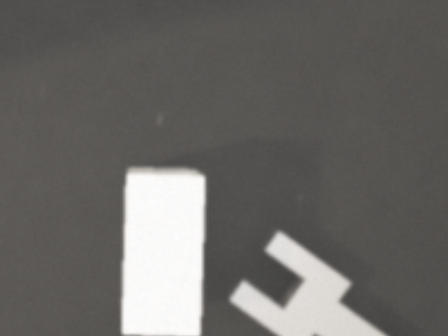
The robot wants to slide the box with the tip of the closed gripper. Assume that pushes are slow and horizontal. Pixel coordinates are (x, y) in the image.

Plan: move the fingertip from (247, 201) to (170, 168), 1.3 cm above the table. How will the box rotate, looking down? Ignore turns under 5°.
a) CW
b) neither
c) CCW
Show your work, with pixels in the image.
In the image, it goes mostly left.
The center of mass is at (161, 245).
The push's line passes above the center of mass.
Pushing left, above the center of mass, turns it counterclockwise.
Answer: c
